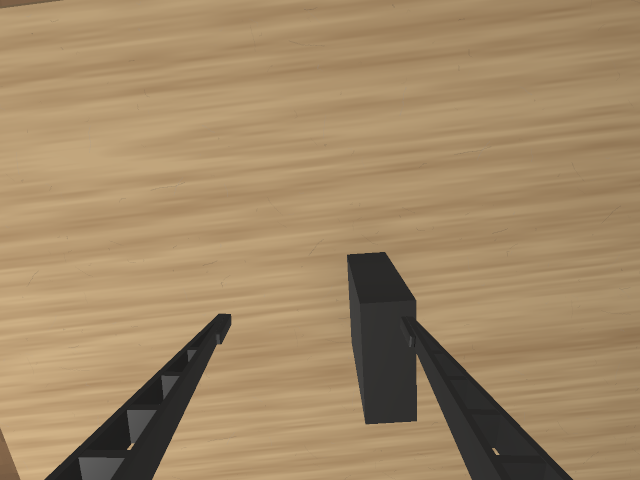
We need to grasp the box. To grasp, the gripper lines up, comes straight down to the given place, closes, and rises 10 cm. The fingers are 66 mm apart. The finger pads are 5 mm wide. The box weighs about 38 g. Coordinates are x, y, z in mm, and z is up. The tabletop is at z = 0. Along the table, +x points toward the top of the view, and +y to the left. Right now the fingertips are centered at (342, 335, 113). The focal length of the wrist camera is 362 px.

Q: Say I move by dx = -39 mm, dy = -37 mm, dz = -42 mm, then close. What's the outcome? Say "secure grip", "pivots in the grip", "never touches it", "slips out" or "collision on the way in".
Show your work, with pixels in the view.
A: Open fingertips: (324, 349) and (448, 351)
Their height above the table: 71 mm
Way in: clear.
The fingers overlap it by 12 mm from their tips.
Width at the pads: 26 mm
Once gripped, the pads press on it about 5° from head-on.
Weight: about 38 g
Center of mass: (376, 325), 2 mm horizontally from the middle of where it's gripped
The pads can hold that.
Answer: secure grip

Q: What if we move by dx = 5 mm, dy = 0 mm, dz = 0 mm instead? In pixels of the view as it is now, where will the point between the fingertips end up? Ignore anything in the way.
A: (316, 309)

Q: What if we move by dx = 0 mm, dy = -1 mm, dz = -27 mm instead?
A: (317, 293)
